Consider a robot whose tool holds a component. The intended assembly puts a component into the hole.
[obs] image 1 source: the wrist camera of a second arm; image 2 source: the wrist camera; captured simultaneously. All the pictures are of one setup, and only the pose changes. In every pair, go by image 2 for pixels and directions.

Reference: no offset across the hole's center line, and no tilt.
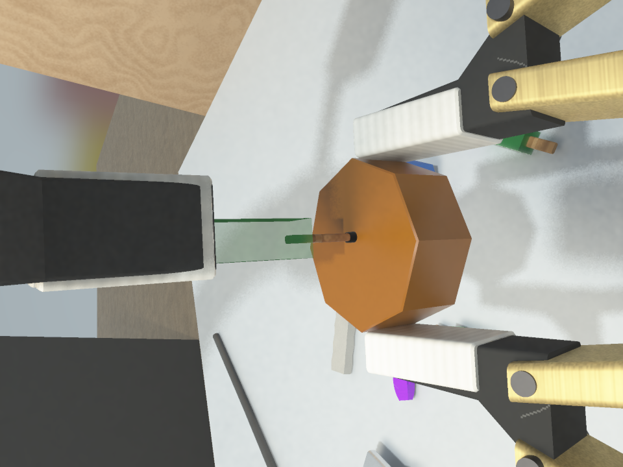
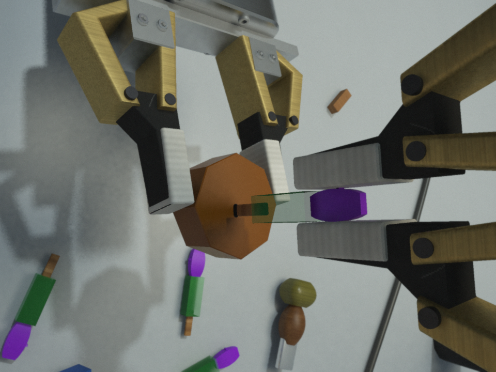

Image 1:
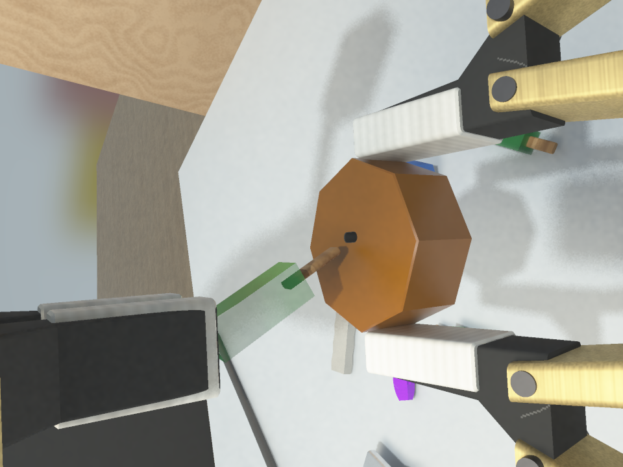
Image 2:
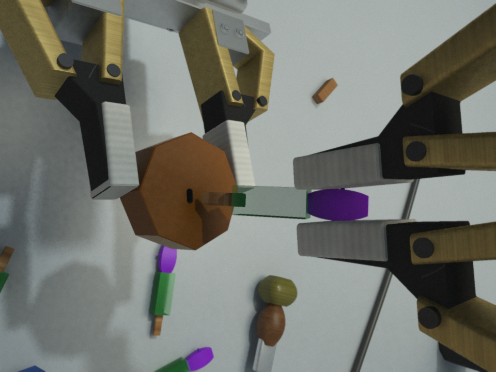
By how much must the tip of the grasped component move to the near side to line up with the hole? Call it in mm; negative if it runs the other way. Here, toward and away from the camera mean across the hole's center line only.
3
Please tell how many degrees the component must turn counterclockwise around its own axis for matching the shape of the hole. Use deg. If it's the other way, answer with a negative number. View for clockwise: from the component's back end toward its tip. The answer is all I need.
0
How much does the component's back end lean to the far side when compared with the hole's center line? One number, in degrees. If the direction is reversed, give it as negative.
29
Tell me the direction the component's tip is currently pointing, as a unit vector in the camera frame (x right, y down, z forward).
[-0.94, -0.03, 0.33]

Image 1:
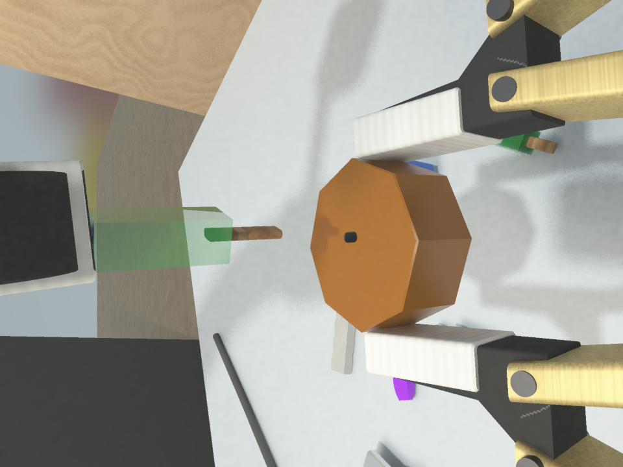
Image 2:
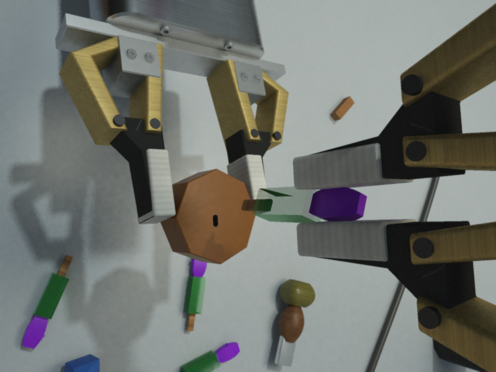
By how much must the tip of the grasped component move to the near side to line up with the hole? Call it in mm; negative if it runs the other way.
-1
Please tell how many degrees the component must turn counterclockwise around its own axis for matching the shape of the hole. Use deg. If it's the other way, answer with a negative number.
20
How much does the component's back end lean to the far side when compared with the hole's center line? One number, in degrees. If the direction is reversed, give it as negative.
1
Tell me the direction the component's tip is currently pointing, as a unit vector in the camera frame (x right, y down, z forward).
[-0.60, 0.04, 0.80]
